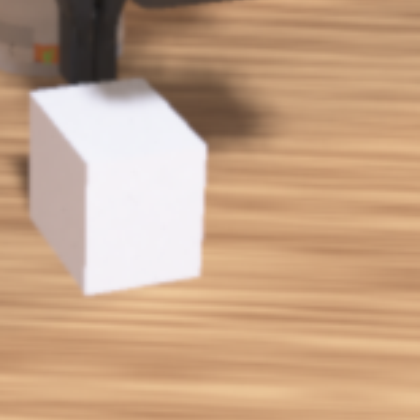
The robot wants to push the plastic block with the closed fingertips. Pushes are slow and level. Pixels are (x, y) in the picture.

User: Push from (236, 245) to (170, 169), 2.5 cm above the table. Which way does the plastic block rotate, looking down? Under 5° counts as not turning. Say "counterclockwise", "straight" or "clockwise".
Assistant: counterclockwise
